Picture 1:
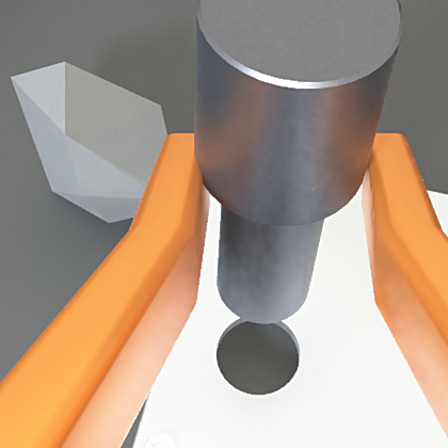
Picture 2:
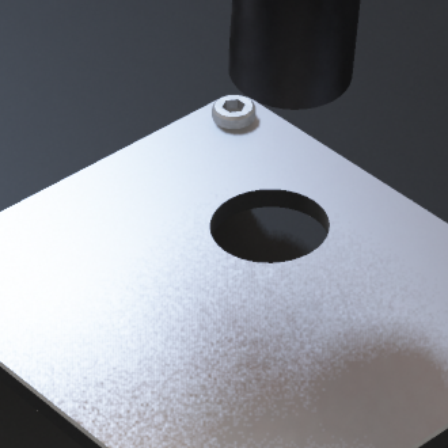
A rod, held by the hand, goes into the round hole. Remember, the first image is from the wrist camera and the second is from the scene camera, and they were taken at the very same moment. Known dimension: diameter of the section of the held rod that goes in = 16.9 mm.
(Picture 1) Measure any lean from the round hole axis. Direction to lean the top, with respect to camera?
Toward the camera.
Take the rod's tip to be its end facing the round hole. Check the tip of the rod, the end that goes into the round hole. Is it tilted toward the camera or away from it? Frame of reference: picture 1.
Toward the camera
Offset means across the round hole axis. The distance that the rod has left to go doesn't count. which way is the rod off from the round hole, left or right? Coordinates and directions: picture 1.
left
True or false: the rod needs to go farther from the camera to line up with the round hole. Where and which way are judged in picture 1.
False
